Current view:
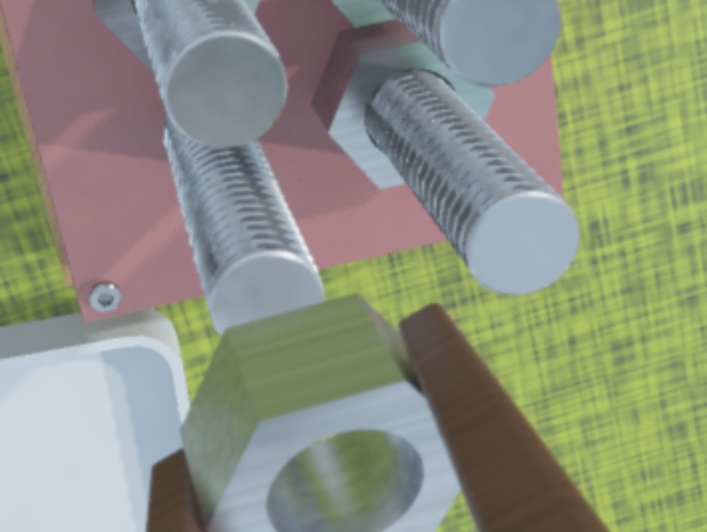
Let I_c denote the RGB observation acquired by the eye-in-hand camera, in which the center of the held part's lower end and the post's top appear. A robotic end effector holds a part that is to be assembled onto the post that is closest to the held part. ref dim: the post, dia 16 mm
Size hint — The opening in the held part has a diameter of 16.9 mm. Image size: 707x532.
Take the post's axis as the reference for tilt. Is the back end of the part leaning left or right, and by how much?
Right, 2°
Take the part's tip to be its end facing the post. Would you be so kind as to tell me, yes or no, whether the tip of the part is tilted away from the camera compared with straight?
No
